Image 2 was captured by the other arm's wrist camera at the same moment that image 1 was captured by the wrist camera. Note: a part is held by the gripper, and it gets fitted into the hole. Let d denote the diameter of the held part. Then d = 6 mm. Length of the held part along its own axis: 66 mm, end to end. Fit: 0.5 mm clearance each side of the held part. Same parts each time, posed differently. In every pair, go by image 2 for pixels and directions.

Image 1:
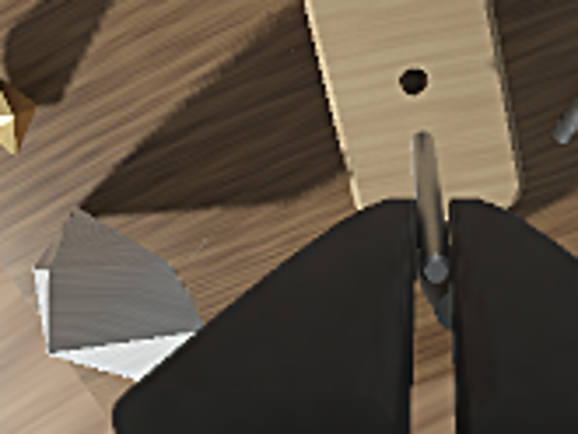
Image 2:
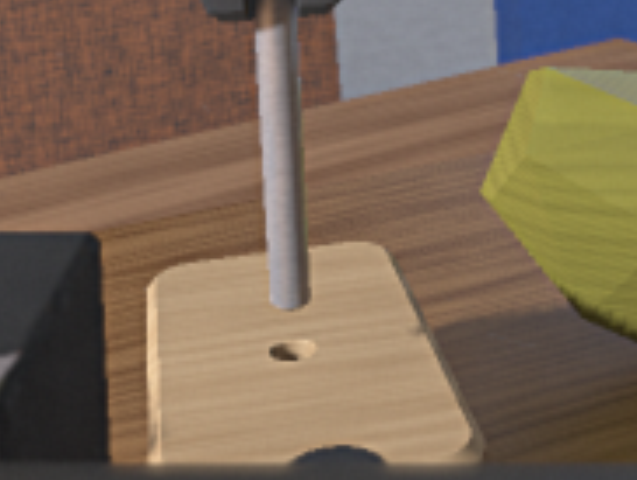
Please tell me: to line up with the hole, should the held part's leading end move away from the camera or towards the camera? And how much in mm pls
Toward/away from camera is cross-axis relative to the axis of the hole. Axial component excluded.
11.9 mm away

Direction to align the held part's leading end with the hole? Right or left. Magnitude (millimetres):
0.4 mm left

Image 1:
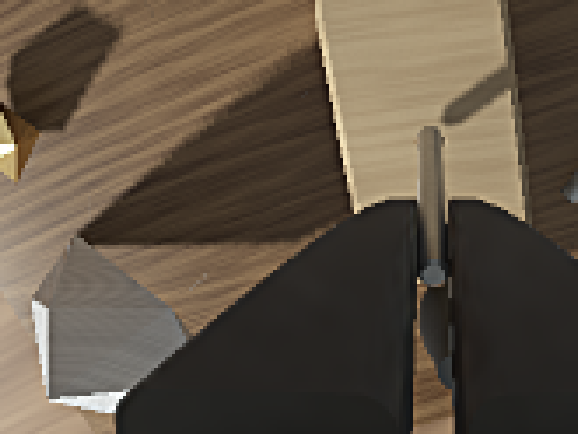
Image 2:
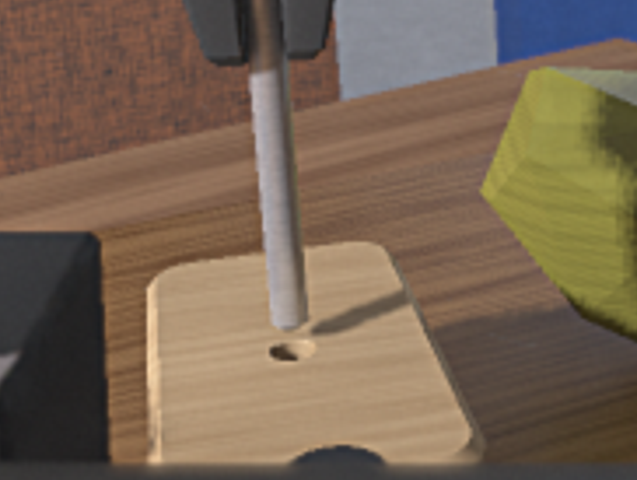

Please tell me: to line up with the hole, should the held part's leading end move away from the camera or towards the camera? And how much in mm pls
2.8 mm towards

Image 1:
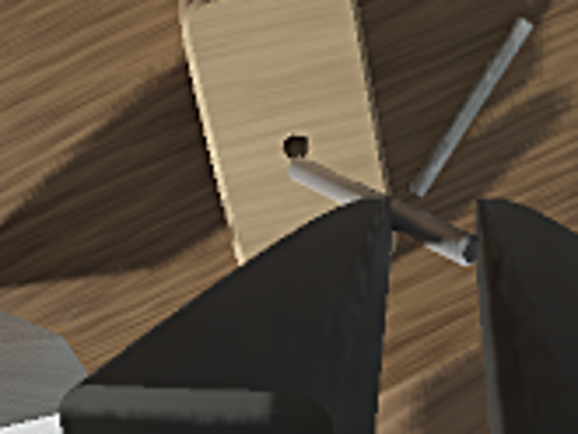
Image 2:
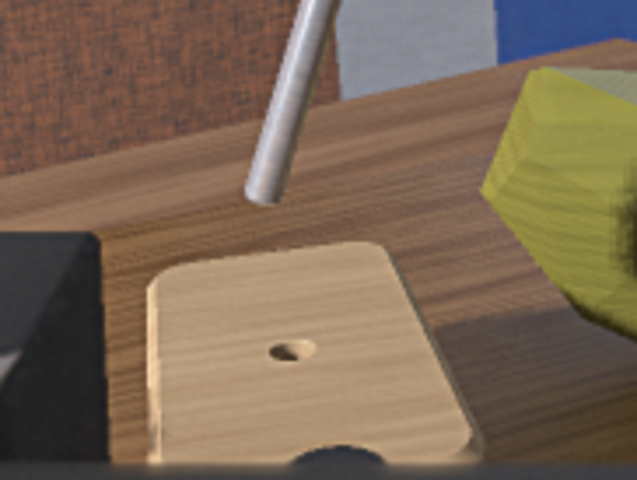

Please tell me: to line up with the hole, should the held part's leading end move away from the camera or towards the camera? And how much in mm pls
3.0 mm towards

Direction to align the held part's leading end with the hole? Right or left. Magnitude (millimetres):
2.8 mm right

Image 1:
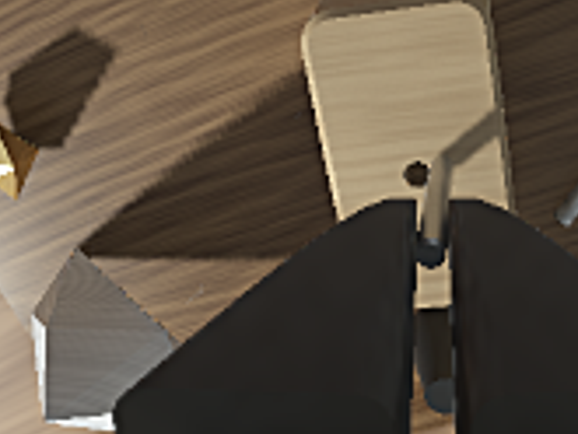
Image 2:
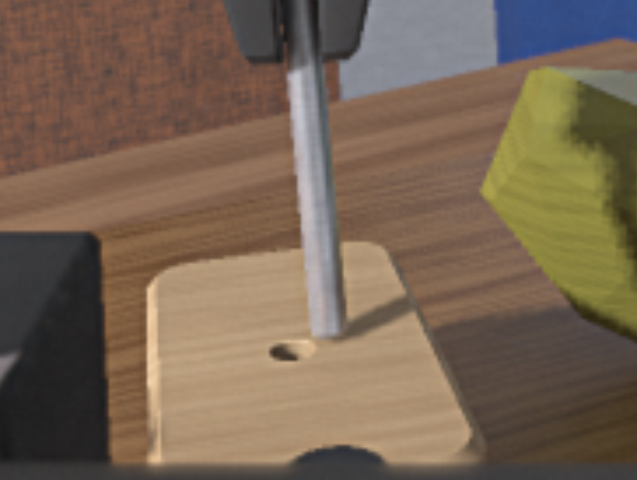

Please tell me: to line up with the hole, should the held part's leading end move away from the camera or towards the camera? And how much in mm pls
2.4 mm towards

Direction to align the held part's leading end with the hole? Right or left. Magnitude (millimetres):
6.2 mm left

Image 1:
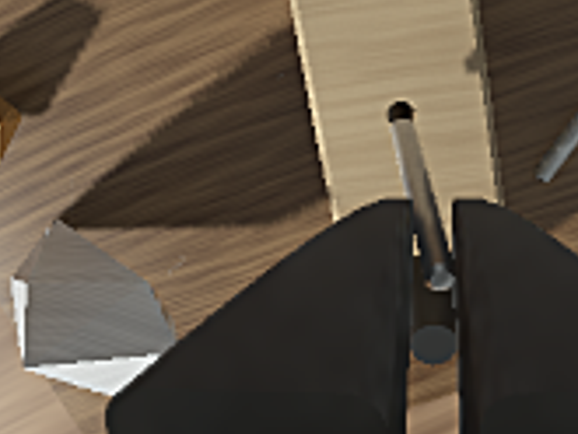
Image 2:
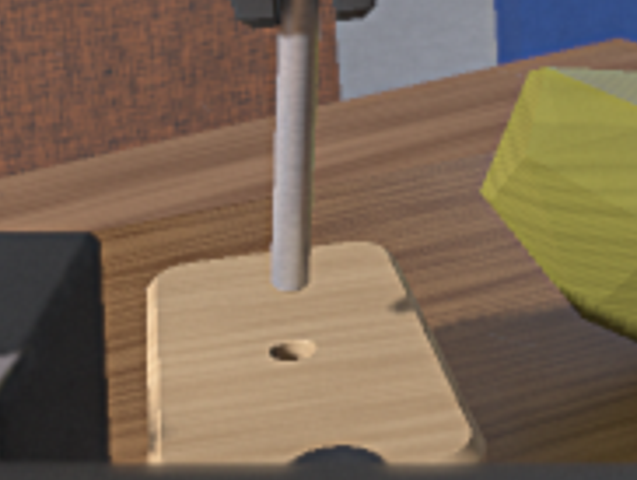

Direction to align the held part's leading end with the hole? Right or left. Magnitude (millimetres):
0.5 mm left

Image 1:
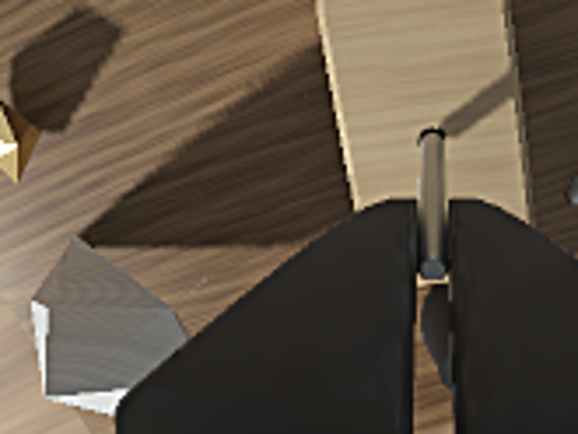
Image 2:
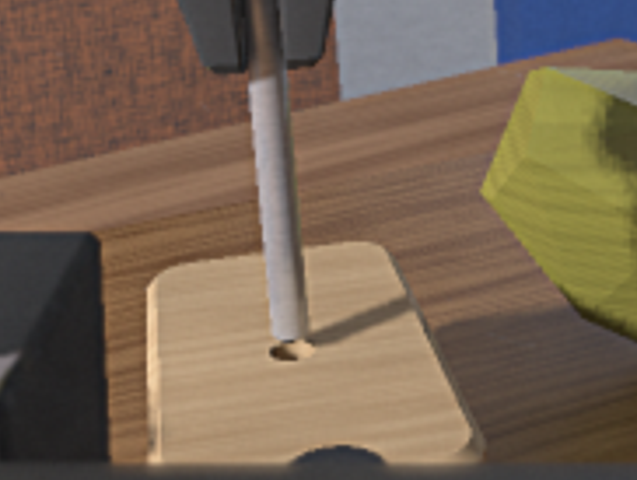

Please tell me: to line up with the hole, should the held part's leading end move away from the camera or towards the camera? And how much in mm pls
0.0 mm

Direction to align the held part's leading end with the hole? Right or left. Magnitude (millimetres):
0.0 mm
